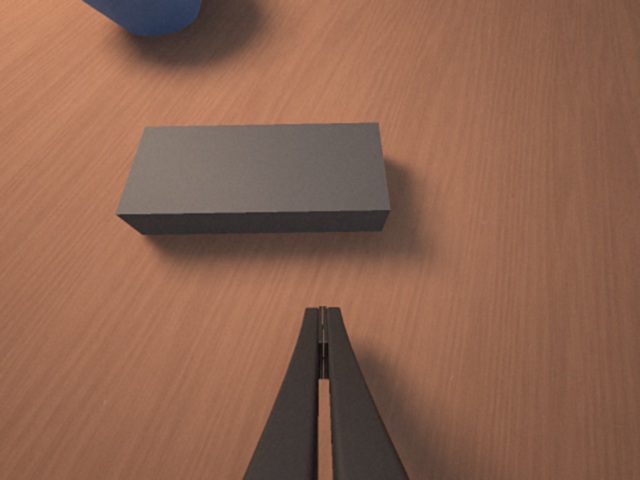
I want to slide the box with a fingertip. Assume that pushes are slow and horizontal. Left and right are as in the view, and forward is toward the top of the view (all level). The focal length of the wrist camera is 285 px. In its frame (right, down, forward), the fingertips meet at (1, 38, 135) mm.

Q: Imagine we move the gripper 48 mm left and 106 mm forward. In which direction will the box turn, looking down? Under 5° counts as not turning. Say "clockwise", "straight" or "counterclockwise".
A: straight

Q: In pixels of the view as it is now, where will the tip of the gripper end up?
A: (245, 149)

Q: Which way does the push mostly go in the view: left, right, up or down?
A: up
